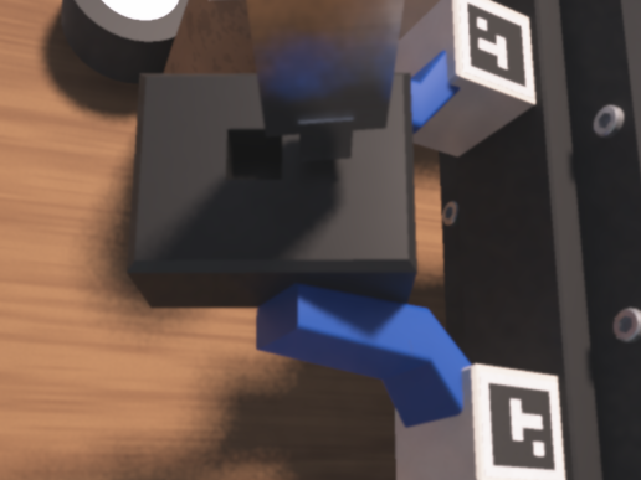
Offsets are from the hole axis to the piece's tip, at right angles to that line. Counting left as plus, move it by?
9.4 mm
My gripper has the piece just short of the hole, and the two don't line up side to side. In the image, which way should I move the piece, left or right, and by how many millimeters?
Left, 9.4 mm
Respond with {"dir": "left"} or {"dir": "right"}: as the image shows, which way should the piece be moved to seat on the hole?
{"dir": "left"}
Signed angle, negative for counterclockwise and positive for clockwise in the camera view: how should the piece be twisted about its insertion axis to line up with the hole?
4°
